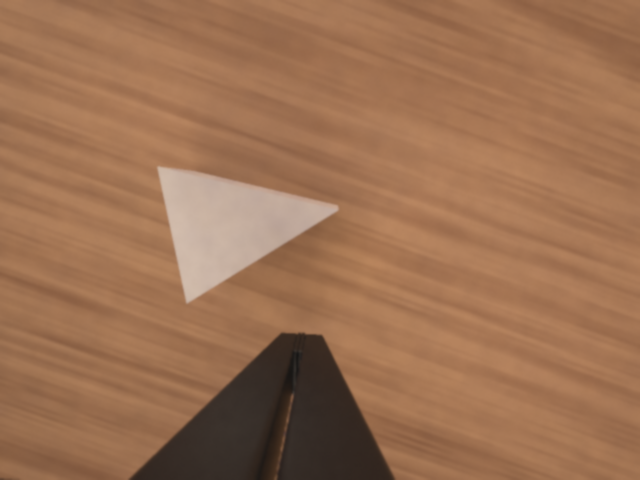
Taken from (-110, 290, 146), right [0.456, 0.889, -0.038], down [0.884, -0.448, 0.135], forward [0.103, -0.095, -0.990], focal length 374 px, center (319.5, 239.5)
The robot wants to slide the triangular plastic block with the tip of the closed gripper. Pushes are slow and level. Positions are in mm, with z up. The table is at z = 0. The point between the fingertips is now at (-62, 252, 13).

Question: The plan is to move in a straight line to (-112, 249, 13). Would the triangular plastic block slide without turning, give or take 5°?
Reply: No.

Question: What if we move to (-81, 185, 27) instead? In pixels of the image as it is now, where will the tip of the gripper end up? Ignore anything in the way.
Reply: (104, 400)
